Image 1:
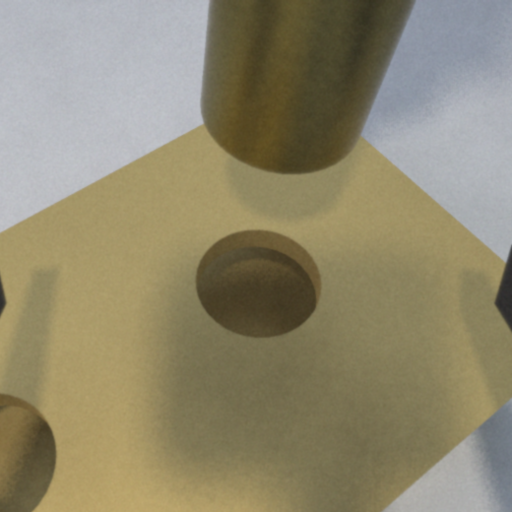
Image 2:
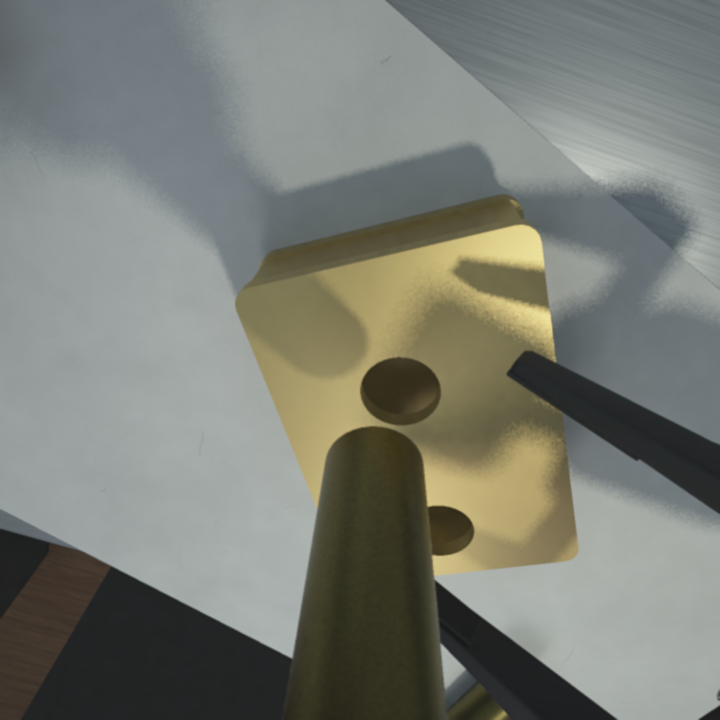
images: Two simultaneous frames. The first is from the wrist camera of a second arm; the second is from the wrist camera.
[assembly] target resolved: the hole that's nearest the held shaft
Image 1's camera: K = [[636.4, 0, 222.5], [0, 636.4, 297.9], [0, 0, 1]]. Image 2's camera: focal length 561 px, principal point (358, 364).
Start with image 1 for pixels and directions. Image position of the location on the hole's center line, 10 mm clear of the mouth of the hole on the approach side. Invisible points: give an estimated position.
(262, 256)
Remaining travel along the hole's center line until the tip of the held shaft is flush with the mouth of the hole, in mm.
45.2 mm
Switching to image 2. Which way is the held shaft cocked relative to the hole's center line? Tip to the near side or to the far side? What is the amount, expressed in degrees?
far side, 3 degrees
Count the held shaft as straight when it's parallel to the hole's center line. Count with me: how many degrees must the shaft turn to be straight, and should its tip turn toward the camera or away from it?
3 degrees, toward the camera.
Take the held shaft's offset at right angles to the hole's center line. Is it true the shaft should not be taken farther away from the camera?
No
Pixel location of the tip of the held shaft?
(374, 467)
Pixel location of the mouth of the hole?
(400, 392)
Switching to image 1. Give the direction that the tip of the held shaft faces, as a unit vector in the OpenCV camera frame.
[-0.10, 0.47, 0.88]
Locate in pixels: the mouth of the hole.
(258, 281)
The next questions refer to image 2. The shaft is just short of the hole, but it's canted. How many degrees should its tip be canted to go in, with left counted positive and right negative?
-2°
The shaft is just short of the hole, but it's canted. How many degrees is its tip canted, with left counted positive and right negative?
+2°
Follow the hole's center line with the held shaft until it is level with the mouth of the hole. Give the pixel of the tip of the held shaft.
(383, 383)
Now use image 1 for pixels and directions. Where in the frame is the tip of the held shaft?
(282, 109)
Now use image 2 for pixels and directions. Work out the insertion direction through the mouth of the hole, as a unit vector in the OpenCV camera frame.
[0.09, -0.49, 0.86]
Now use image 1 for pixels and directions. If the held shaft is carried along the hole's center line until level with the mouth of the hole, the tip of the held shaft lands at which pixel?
(260, 255)
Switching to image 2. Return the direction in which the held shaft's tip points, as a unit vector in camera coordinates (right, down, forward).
[0.05, -0.45, 0.89]
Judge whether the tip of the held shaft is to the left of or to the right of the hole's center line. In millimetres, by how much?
left, 6.3 mm
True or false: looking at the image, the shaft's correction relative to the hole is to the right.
True
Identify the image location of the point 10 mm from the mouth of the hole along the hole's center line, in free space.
(399, 408)
